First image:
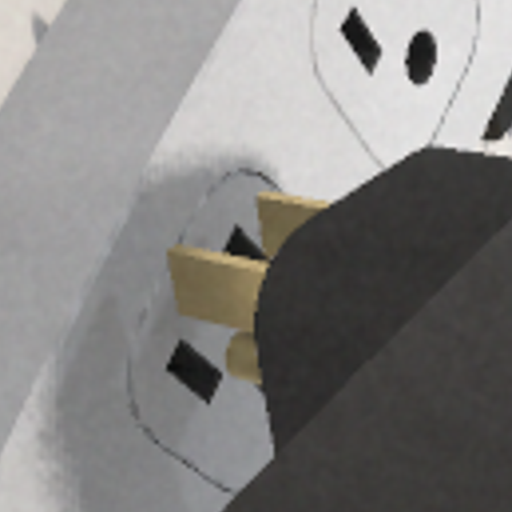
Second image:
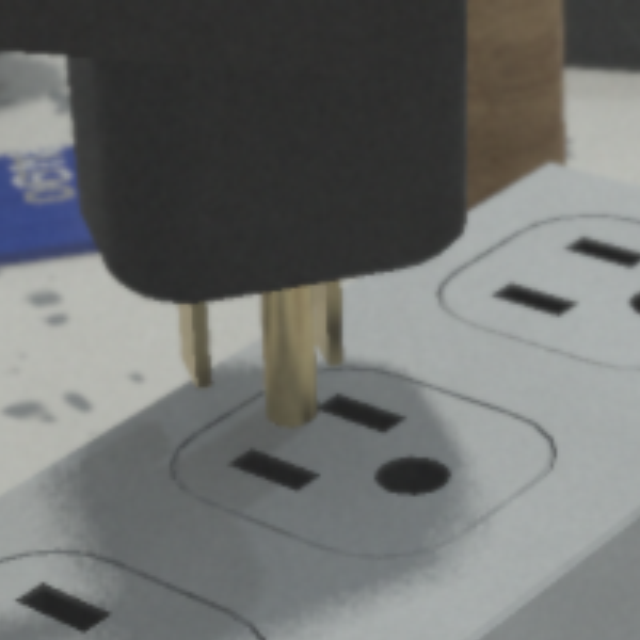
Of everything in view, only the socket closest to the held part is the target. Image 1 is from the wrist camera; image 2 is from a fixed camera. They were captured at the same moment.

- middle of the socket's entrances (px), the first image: [246, 338]
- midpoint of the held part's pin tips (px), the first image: [227, 298]
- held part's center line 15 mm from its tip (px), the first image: [354, 329]
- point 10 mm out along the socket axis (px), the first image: [323, 358]
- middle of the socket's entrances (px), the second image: [361, 456]
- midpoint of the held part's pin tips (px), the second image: [275, 388]
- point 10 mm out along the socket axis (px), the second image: [359, 359]
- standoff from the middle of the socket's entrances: 4.0 mm
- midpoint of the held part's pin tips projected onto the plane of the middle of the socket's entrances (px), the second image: [277, 426]
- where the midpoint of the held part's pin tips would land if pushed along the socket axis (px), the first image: [197, 291]
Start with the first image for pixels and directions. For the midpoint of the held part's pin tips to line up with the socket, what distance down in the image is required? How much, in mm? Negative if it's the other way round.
3.3
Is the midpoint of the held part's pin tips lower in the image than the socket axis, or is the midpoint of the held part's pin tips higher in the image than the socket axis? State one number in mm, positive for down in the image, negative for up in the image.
-3.3
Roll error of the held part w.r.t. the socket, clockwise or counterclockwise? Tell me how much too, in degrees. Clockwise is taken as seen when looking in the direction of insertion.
clockwise, 36°
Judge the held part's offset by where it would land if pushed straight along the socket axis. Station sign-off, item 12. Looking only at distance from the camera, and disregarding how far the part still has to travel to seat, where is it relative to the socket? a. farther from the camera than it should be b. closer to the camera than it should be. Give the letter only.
b
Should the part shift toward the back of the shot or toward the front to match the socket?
Toward the back
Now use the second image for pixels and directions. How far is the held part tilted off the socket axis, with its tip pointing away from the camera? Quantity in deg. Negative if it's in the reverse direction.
0
